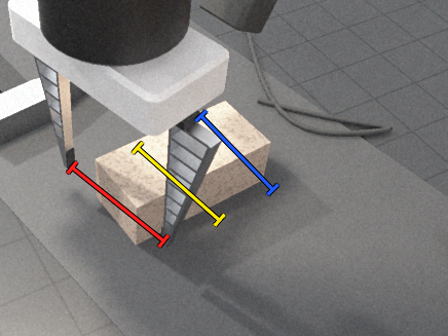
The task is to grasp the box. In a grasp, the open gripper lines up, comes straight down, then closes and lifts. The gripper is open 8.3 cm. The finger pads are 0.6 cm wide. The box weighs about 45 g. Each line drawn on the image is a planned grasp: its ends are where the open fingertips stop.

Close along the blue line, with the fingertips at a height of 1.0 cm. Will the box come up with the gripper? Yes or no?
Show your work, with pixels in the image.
Open fingertips: [201, 115] and [272, 189]
Way in: clear.
The fingers overlap it by 2.6 cm from their tips.
Width at the pads: 4.7 cm
Once gripped, the pads press on it head-on.
Weight: about 45 g
Center of mass: [182, 170], 4.6 cm horizontally from the middle of where it's gripped
The pads can hold that.
Answer: Yes
